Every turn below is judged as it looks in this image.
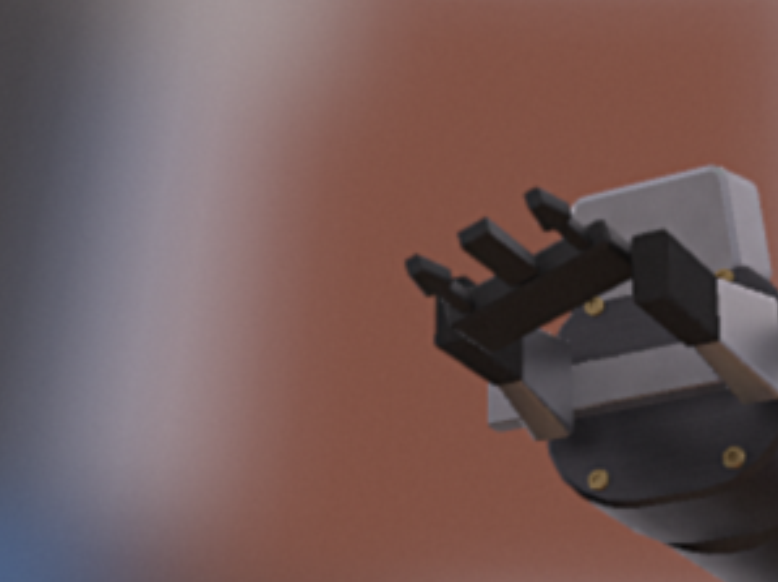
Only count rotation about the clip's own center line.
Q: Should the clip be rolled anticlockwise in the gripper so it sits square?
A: no
